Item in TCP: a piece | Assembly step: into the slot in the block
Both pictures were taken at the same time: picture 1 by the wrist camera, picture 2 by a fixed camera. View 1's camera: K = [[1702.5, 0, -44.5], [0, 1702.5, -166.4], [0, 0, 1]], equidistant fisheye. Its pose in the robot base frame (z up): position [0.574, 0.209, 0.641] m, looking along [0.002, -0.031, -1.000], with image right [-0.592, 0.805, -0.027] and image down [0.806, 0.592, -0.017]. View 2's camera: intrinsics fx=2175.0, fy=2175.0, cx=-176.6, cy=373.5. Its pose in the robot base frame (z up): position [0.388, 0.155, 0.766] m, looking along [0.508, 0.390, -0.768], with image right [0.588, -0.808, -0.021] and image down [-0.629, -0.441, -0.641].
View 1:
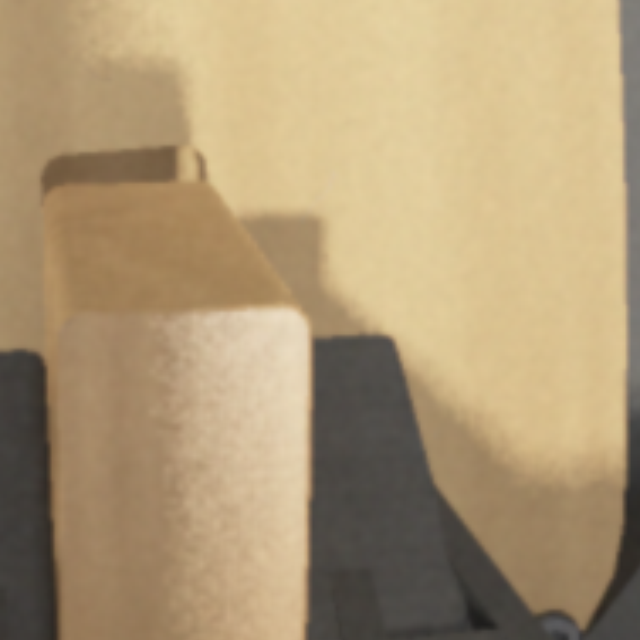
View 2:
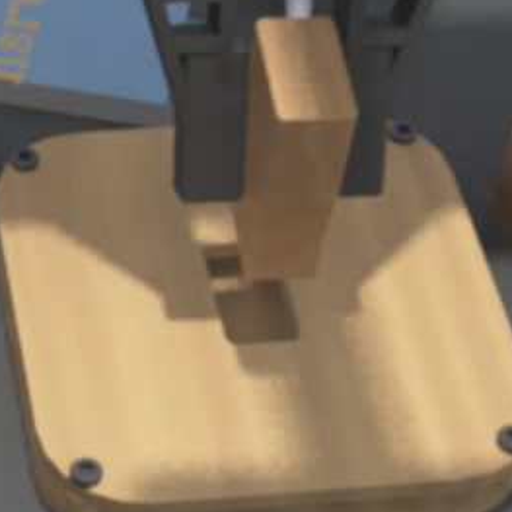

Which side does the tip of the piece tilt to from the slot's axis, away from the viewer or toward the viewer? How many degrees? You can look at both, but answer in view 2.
away, 1 degree
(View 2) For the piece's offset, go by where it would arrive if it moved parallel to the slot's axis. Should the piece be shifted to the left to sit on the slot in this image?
Yes
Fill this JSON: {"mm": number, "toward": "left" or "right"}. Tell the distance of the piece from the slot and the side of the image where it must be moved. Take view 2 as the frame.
{"mm": 1, "toward": "left"}
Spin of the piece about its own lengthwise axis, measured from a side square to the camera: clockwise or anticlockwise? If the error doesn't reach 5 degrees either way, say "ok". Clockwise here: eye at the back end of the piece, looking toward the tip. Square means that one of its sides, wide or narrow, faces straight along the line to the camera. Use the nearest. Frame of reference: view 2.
anticlockwise
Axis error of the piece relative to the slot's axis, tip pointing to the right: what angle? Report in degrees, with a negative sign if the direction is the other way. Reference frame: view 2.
-1
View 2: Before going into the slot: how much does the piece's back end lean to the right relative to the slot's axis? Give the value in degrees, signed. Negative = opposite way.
1
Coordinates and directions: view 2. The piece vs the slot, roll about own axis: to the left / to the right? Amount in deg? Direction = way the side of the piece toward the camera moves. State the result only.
left, 3 degrees
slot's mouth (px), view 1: x=131, y=294
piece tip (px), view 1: x=133, y=341
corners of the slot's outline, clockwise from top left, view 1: x=39, y=156, x=205, y=142, x=220, y=425, x=58, y=438
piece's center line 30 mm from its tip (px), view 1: x=183, y=523
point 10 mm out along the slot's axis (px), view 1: x=144, y=334
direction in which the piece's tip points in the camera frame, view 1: [0.03, 0.04, 1.00]
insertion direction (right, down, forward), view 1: [0.03, 0.02, 1.00]
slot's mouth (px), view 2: x=251, y=291
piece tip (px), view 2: x=271, y=228
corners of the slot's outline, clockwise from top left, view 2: x=200, y=244, x=274, y=239, x=303, y=340, x=227, y=345
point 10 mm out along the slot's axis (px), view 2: x=260, y=244
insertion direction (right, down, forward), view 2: [0.02, 0.64, 0.77]
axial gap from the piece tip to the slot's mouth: 14 mm
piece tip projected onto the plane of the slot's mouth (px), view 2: x=258, y=295
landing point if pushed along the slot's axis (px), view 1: x=117, y=283
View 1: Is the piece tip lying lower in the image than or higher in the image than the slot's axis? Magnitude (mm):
higher, 1 mm
